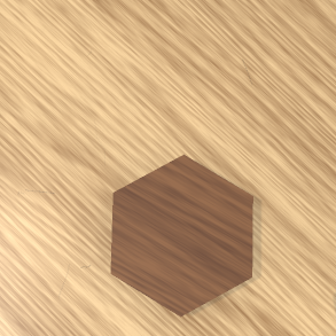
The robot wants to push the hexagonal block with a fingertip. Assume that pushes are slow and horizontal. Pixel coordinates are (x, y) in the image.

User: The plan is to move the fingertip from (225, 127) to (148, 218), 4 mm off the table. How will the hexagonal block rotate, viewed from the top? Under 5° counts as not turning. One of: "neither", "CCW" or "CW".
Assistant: CCW
